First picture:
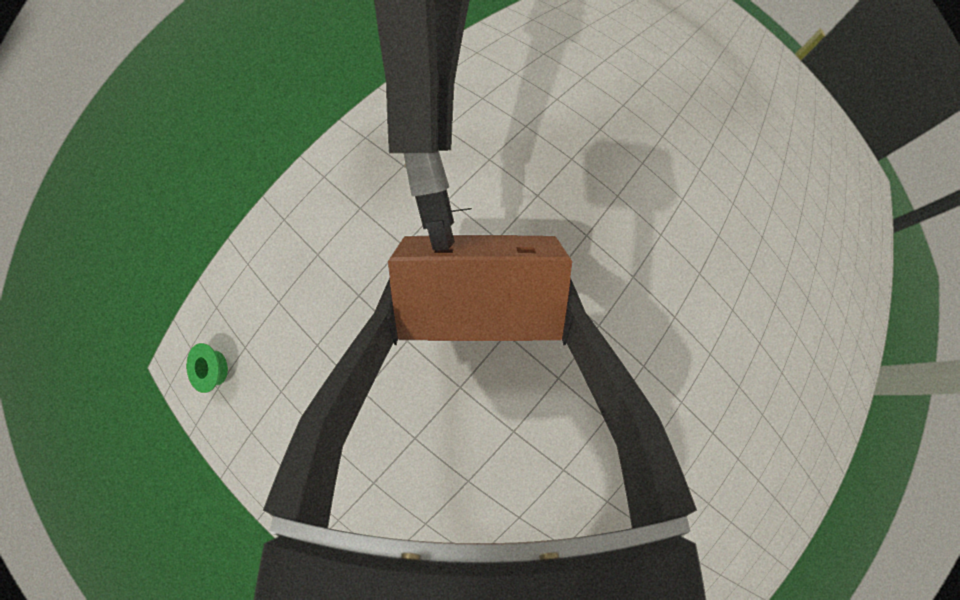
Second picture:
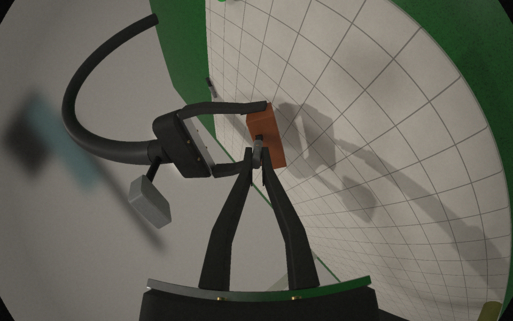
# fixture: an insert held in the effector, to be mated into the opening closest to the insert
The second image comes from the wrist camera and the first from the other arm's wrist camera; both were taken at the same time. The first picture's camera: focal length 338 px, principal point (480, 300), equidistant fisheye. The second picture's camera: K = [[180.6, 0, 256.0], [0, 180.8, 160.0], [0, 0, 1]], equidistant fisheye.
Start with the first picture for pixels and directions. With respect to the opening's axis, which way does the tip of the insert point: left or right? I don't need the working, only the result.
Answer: Right
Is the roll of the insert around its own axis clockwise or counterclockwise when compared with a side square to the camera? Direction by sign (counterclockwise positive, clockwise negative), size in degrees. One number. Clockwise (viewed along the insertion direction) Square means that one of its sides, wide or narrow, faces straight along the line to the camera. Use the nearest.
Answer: -25.9
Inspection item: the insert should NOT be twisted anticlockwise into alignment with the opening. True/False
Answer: False
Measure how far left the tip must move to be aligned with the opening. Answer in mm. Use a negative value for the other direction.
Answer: 0.0
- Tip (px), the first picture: (444, 246)
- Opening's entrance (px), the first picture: (444, 249)
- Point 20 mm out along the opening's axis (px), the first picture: (442, 203)
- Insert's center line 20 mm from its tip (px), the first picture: (432, 201)
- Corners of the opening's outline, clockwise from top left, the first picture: (436, 246), (454, 246), (452, 252), (433, 253)
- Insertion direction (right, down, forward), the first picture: [0.00, 0.88, 0.48]
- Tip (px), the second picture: (259, 138)
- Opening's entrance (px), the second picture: (259, 137)
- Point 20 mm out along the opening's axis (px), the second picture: (259, 147)
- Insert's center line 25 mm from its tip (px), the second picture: (258, 147)
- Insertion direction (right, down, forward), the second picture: [0.00, -0.63, 0.78]
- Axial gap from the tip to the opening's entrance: 1.4 mm
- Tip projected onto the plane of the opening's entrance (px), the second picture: (259, 137)
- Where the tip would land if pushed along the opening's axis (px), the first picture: (444, 249)
